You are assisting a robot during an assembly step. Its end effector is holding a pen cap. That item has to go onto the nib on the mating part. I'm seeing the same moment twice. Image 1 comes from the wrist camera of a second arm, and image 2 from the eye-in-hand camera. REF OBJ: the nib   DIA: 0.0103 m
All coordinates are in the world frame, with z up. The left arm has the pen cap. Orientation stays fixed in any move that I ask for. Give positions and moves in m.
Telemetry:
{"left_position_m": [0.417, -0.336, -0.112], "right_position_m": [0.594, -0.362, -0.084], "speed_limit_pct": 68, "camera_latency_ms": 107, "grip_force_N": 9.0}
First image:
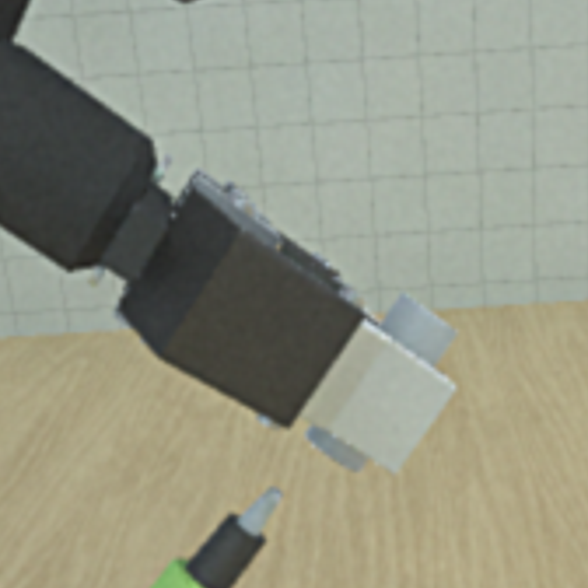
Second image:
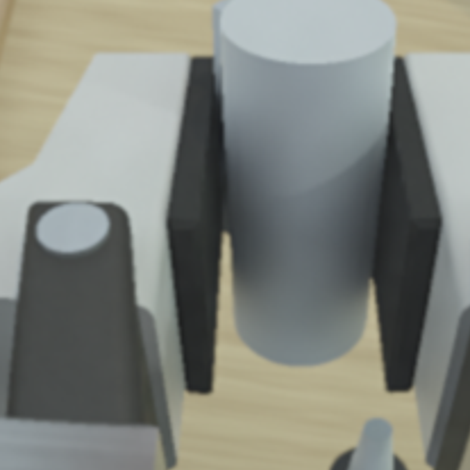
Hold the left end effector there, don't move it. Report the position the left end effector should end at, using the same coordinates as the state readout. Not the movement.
[0.417, -0.336, -0.112]
